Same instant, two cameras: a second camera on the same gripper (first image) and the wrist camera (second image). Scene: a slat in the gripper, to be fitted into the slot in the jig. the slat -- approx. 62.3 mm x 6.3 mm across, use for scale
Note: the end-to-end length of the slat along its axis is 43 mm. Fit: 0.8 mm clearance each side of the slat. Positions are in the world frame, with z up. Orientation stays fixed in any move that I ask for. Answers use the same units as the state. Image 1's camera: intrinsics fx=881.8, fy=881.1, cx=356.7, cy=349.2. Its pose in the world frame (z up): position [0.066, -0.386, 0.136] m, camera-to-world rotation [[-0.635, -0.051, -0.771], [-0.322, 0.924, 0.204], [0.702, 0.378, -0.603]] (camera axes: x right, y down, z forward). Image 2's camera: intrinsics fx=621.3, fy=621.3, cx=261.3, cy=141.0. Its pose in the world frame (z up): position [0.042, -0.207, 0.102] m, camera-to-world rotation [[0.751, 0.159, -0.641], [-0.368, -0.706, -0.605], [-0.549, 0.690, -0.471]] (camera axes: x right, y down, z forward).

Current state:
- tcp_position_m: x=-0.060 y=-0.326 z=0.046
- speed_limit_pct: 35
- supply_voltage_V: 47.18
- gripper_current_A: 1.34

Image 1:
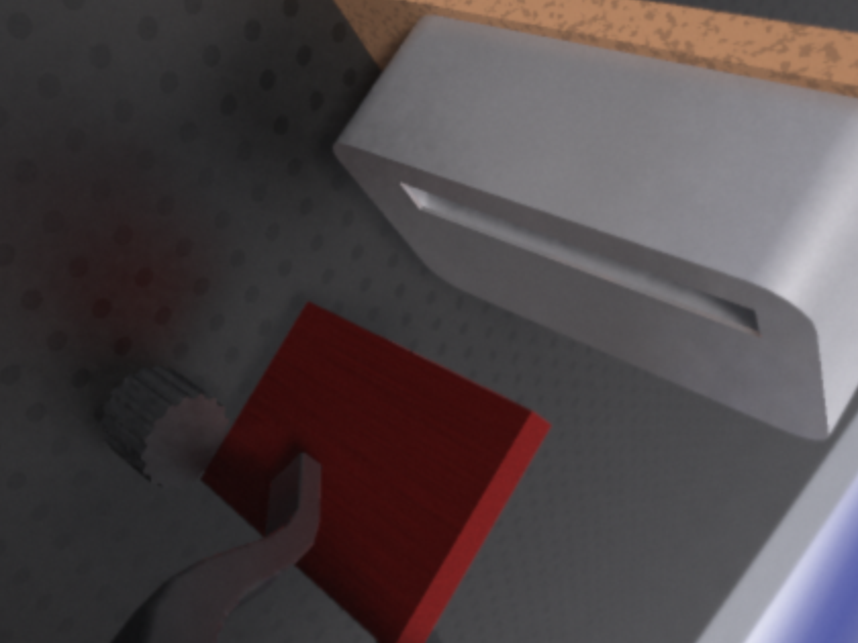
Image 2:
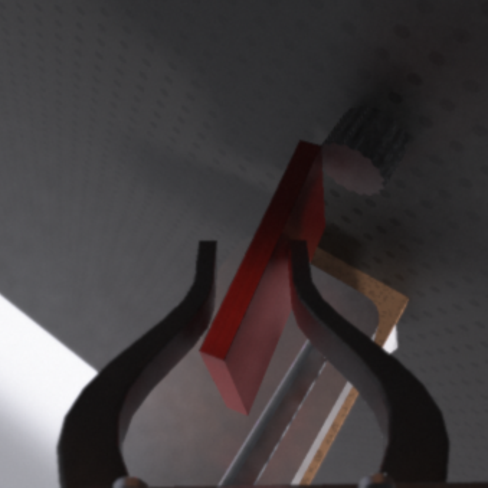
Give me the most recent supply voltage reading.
47.18 V
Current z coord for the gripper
0.046 m
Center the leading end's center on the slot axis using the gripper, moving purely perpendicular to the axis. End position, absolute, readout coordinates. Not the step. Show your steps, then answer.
Now at x=-0.060 y=-0.326 z=0.046
Move by x=0.011 y=-0.005 z=0.021
x: -0.060 + 0.011 = -0.049
y: -0.326 - 0.005 = -0.331
z: 0.046 + 0.021 = 0.067
Answer: x=-0.049 y=-0.331 z=0.067
